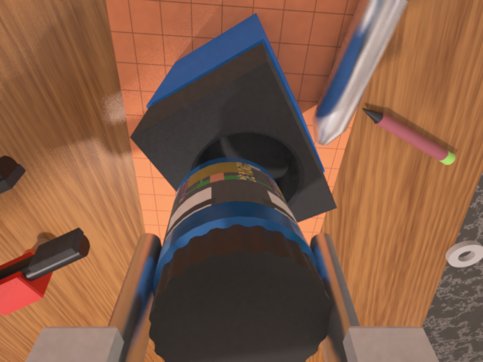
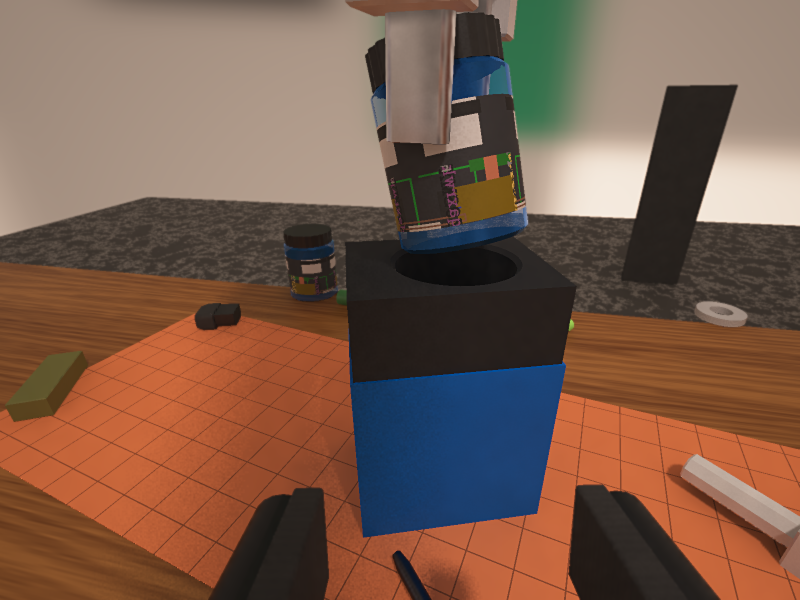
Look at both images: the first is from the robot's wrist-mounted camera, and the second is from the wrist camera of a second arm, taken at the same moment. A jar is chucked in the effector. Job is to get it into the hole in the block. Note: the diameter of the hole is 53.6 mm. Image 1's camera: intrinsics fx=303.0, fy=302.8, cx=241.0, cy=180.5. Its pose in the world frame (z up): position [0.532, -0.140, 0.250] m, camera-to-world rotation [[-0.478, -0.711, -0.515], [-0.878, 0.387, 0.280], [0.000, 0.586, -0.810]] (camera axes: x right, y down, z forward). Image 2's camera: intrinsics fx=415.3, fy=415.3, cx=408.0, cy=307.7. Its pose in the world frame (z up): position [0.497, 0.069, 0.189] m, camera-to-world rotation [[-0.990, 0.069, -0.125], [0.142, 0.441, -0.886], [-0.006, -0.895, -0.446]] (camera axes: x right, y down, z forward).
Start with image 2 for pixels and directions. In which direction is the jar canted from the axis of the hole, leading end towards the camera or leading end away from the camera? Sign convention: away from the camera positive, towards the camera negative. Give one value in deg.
-9

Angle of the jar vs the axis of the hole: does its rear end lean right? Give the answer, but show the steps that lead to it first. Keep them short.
Leading end at [463, 239]
30 mm back along its center line: [450, 162]
If it were straight, that would be at [468, 161]
The difference has a component of 17.1 px left
At about 2.66 px/mm, that's 17.1 / 2.66 = 6.4 mm
Its rear end leans asin(6.4 / 30) = 12° that way, so its leading end points right
So: no

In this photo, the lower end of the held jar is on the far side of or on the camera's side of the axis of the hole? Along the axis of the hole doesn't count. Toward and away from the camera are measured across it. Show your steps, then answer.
Image 2: leading end at [463, 239], hole at [455, 260]
Image 1: leading end at [228, 206], hole at [247, 182]
Let g be the gap along the axis, d the offset away from image 2's camera, and s the offset to the right in image 2
s ≈ 3.1 mm
In image 2 it looks 8.5 mm out along the axis: 0.94 g + 0.34 d = 8.5
In image 1 it looks -9.3 mm across the axis (right is positive): 0.98 d + 0.2 s = -9.3
Solving: g = 12.7 mm, d = -10.1 mm
So: camera's side

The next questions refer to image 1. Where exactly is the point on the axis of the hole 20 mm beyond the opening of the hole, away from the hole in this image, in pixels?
[247, 208]

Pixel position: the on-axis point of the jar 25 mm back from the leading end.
[231, 234]

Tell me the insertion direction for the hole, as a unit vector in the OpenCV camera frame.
[0.00, -0.59, 0.81]

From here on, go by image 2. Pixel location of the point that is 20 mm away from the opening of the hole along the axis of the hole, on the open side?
[457, 215]

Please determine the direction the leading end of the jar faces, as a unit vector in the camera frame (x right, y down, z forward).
[0.20, 0.94, 0.28]

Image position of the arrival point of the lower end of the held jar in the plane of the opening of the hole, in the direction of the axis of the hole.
[462, 268]

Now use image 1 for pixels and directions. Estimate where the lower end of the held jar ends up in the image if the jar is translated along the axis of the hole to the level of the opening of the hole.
[229, 190]

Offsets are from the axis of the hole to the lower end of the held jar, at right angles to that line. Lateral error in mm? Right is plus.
-9.1 mm

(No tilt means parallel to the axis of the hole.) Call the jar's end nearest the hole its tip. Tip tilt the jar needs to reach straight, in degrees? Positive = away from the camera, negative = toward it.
-14°

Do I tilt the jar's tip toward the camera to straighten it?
Yes.
